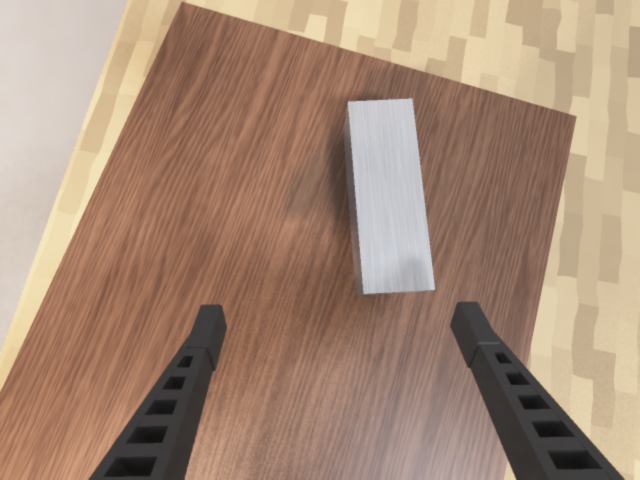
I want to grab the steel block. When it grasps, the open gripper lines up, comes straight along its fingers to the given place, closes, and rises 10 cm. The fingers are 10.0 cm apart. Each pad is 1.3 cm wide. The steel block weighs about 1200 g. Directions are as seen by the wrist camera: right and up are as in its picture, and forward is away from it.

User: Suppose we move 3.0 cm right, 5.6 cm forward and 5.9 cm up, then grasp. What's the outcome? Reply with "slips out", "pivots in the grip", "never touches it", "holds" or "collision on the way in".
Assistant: holds
